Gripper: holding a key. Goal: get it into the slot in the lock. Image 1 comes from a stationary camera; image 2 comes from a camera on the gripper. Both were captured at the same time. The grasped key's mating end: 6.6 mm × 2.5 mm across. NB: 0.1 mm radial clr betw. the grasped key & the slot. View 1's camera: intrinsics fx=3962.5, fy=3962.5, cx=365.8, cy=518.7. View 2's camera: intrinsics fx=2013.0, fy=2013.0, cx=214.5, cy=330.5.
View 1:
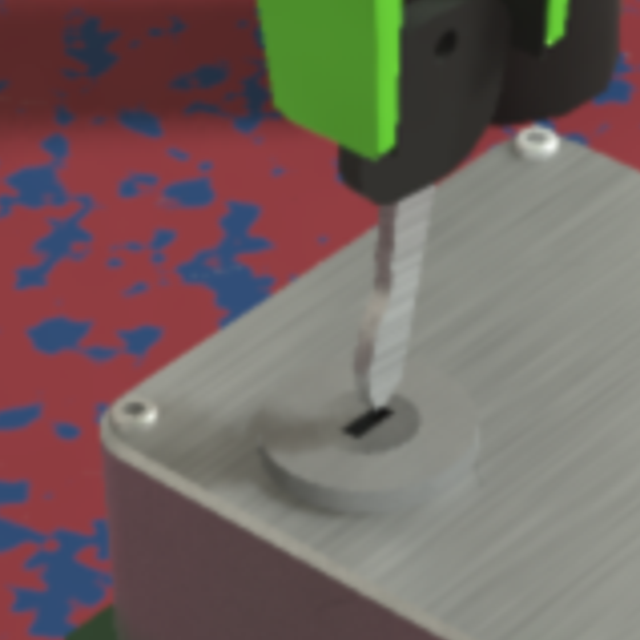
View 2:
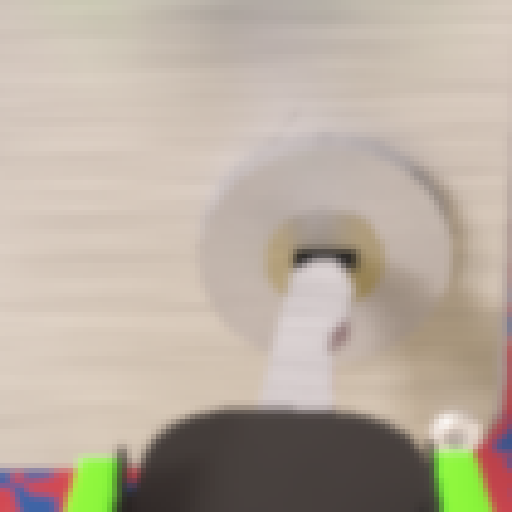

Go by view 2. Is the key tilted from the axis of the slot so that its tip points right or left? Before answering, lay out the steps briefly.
Tip at (326, 271)
30 mm back along its center line: (295, 420)
If it were straight, that would be at (337, 449)
The difference has a component of 40.0 px left
At about 11.18 px/mm, that's 40.0 / 11.18 = 3.6 mm
Its back end leans asin(3.6 / 30) = 7° that way, so its tip points right
Answer: right
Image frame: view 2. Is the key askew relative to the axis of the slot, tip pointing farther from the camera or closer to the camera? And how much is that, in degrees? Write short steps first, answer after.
Tip at (326, 271)
30 mm back along its center line: (295, 420)
If it were straight, that would be at (337, 449)
The difference has a component of 28.2 px closer to the camera
At about 8.95 px/mm, that's 28.2 / 8.95 = 3.2 mm
Its back end leans asin(3.2 / 30) = 6° that way, so its tip points farther from the camera
Answer: farther, 6°
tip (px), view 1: (372, 401)
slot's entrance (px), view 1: (367, 421)
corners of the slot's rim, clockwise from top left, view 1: (340, 430), (378, 403), (395, 412), (357, 439)
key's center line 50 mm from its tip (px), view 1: (433, 38)
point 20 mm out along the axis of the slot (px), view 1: (364, 284)
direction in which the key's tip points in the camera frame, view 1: [-0.14, 0.78, 0.61]
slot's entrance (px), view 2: (325, 260)
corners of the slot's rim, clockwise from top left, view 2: (292, 249), (358, 248), (358, 270), (292, 272)
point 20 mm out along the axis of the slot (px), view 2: (331, 371)
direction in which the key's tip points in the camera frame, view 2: [0.14, -0.47, 0.87]
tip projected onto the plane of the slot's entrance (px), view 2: (325, 253)
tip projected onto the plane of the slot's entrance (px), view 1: (372, 424)
